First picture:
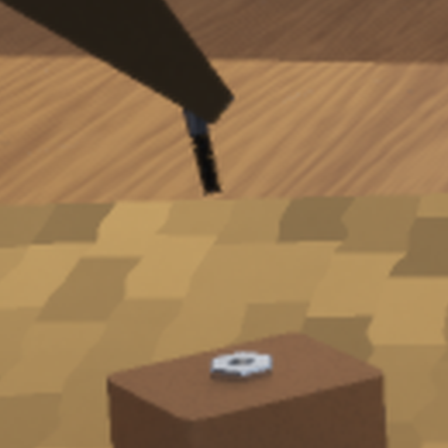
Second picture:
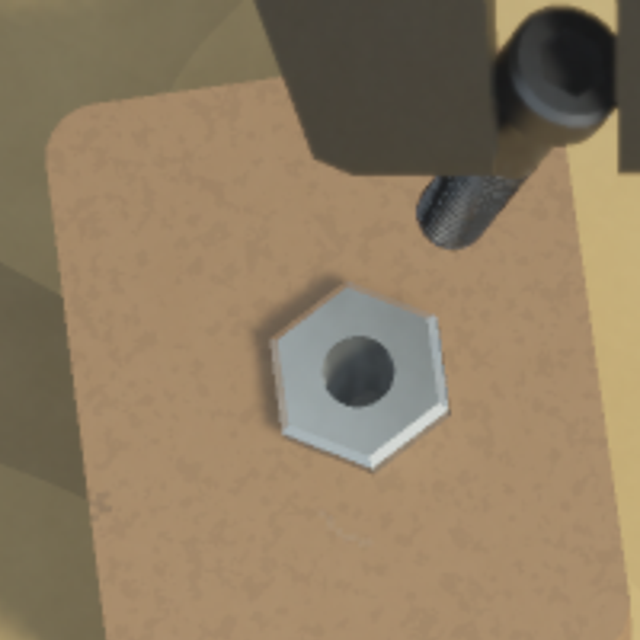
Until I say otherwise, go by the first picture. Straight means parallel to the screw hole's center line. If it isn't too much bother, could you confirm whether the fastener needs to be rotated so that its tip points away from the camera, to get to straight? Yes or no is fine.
Yes
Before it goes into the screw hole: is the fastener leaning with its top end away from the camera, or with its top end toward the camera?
away
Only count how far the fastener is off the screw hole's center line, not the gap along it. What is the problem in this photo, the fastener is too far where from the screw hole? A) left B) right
A
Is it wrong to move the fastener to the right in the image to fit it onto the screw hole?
No
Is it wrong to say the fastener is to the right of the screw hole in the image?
Yes
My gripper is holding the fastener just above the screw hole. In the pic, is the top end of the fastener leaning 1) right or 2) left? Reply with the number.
2
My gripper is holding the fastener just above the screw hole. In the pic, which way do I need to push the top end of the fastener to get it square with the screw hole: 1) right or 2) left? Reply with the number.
1
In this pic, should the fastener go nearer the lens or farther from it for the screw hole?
Nearer
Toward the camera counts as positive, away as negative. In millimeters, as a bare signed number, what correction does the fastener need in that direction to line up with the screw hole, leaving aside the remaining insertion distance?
5.3
